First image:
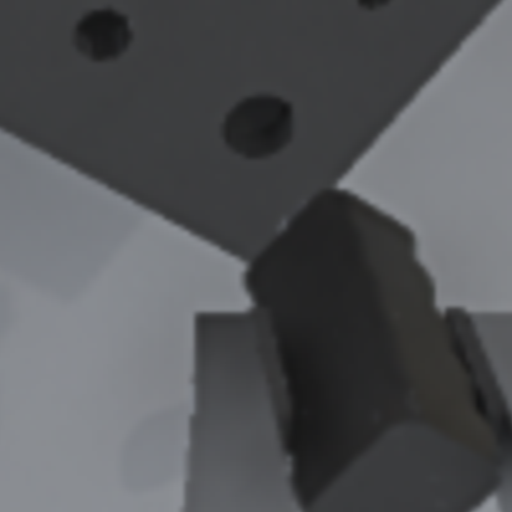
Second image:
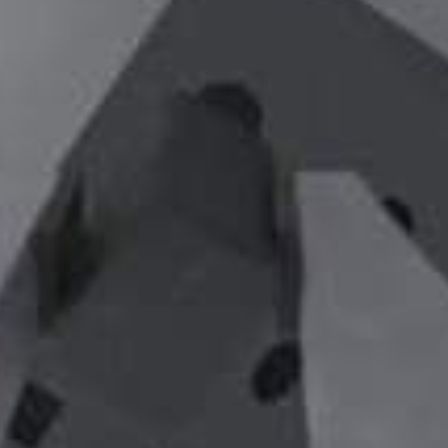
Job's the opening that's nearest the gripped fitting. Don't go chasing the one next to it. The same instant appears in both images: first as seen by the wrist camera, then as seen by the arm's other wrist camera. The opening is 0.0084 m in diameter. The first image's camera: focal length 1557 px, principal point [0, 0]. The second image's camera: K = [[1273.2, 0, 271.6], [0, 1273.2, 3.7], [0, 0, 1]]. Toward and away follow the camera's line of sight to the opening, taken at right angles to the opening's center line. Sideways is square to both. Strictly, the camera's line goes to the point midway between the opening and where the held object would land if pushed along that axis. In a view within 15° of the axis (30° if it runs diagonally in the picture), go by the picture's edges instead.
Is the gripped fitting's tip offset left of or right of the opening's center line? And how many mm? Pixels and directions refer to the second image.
1.6 mm left
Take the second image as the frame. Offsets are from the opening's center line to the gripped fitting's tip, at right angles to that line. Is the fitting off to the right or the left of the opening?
It's off to the left.
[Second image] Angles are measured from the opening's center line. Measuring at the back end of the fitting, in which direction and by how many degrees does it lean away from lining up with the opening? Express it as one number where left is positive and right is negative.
-4°
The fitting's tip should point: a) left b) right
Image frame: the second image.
b
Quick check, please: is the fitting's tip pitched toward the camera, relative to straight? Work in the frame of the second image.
No
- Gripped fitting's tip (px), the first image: [318, 228]
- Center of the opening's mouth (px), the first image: [259, 126]
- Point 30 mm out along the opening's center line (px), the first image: [329, 293]
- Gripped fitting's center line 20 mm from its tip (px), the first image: [359, 359]
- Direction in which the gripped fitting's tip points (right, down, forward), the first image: [0.00, -0.46, 0.89]
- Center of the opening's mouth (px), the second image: [226, 116]
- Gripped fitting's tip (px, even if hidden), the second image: [190, 166]
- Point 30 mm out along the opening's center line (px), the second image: [194, 202]
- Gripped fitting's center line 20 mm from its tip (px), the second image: [177, 237]
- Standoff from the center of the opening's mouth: 19.5 mm
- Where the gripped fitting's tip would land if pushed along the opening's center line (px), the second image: [211, 115]
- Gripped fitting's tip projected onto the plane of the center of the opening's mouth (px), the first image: [274, 127]
